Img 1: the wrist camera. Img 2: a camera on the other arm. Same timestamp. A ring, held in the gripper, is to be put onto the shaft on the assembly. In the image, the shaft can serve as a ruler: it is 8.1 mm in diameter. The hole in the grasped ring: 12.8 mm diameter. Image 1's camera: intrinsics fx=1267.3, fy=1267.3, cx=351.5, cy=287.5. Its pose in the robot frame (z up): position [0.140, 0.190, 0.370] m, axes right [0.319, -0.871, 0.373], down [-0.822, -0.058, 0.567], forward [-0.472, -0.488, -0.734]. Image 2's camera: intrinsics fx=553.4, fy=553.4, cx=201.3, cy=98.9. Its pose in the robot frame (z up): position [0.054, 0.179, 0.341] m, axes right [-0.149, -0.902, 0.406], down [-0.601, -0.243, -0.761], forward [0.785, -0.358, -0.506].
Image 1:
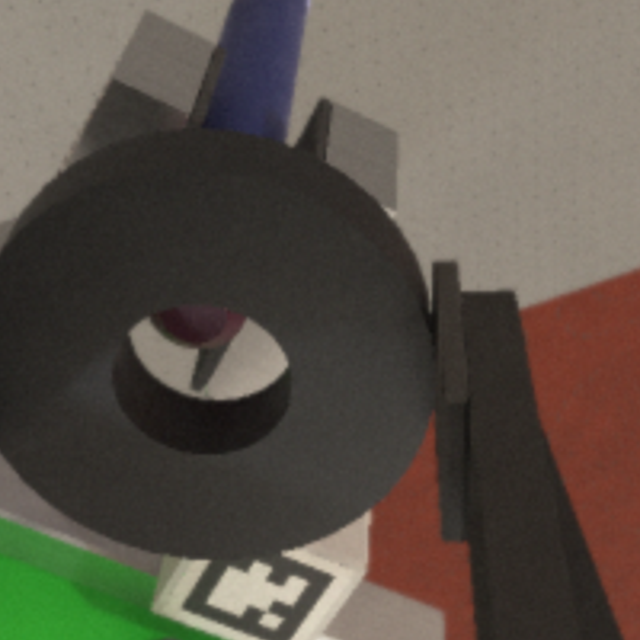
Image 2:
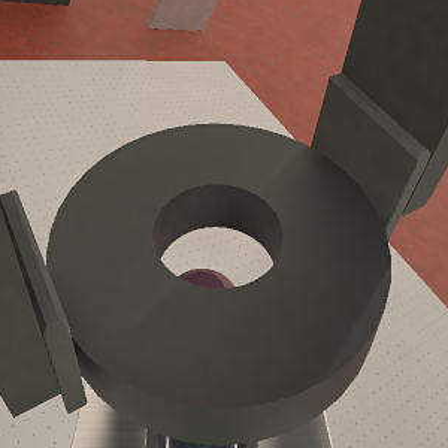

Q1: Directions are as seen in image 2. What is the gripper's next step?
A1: It's lined up and straight, so slide it straight on.
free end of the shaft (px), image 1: (193, 315)
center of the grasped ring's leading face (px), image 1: (213, 330)
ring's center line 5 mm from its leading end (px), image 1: (205, 366)
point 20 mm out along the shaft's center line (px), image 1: (154, 477)
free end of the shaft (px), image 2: (201, 292)
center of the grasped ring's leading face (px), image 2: (216, 274)
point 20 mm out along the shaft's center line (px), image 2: (201, 156)
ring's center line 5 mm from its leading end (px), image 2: (217, 245)
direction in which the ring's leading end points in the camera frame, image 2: [0.00, 0.79, 0.61]
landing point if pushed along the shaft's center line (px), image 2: (216, 286)
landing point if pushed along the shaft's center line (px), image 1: (216, 316)
